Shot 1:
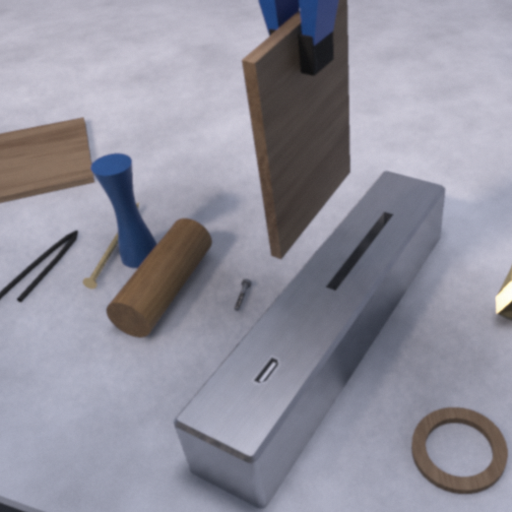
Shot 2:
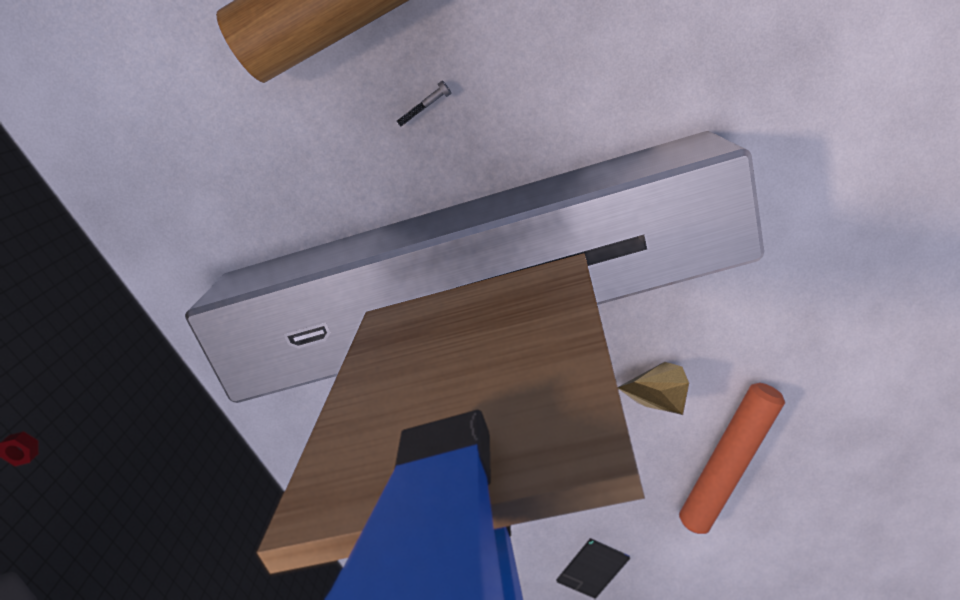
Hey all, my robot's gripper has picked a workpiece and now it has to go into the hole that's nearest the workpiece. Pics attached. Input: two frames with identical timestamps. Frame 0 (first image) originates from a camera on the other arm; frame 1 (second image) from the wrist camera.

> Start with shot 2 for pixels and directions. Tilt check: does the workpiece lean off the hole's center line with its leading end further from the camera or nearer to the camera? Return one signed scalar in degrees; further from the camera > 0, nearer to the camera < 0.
-2
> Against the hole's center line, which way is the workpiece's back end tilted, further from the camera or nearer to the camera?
further
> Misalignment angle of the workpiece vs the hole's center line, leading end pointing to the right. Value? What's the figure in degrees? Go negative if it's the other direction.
3
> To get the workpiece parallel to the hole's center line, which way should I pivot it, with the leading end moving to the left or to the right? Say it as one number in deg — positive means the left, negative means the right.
3
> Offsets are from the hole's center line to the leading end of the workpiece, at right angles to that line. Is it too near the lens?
Yes
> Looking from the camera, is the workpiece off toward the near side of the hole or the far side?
Near side
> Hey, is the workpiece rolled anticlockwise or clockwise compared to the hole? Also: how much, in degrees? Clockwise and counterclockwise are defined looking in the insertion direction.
anticlockwise, 1°
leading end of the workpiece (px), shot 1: [313, 211]
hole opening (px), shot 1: [361, 248]
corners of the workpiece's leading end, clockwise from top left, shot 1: [341, 169], [350, 172], [281, 260], [271, 256]
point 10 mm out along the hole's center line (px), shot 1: [361, 233]
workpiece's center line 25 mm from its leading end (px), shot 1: [310, 168]
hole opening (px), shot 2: [550, 268]
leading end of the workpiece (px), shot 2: [474, 290]
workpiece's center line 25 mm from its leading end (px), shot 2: [469, 332]
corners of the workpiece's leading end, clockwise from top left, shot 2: [365, 311], [584, 252], [588, 269], [372, 326]
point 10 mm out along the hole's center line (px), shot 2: [553, 279]
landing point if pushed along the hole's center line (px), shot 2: [475, 251]
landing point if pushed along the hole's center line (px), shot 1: [317, 267]
